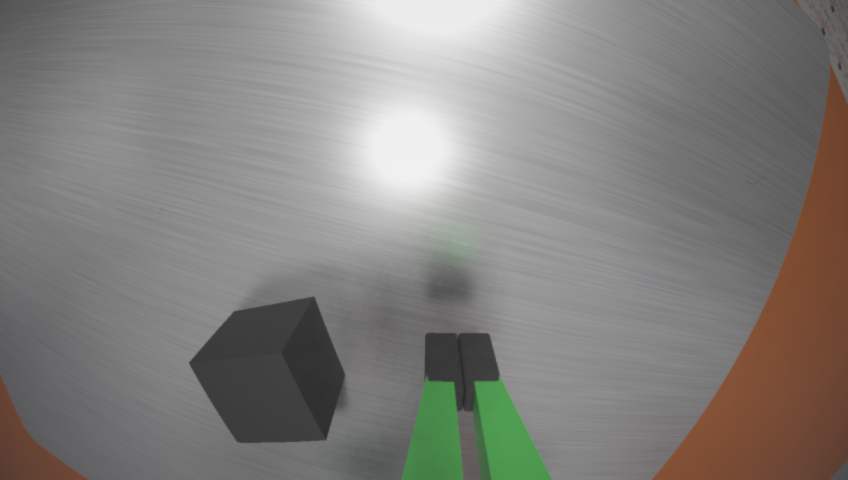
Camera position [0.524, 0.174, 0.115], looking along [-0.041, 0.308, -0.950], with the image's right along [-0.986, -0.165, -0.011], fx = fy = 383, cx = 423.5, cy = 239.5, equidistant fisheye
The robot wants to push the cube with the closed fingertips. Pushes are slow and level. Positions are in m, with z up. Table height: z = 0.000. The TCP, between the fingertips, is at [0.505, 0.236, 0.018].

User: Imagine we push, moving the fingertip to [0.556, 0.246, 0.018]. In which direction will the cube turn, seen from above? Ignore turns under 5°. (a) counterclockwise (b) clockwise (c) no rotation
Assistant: a

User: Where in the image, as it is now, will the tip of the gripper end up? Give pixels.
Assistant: [289, 341]

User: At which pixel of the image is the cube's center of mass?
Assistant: [273, 371]

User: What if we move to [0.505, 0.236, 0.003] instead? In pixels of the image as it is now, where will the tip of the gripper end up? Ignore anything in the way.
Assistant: [454, 318]

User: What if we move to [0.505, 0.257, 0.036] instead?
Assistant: [445, 433]

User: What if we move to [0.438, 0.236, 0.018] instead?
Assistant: [640, 359]
